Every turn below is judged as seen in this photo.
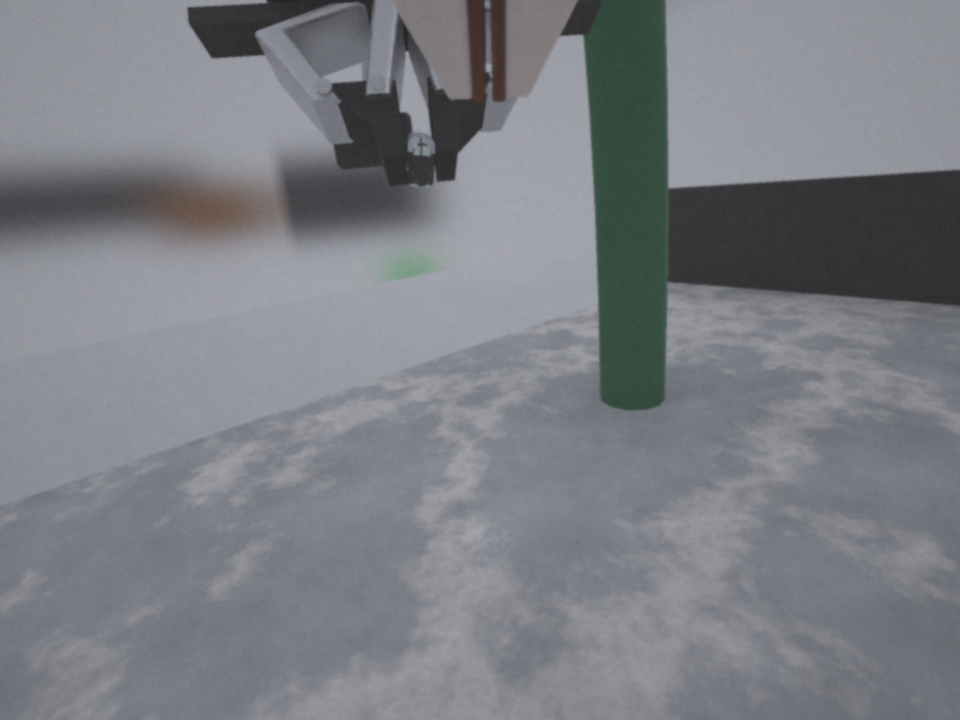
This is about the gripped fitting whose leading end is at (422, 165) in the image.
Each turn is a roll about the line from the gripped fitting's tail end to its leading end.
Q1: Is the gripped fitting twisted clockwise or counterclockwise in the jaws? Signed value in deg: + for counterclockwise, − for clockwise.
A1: -9
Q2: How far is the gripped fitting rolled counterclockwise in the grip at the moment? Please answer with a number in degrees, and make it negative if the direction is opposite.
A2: -9
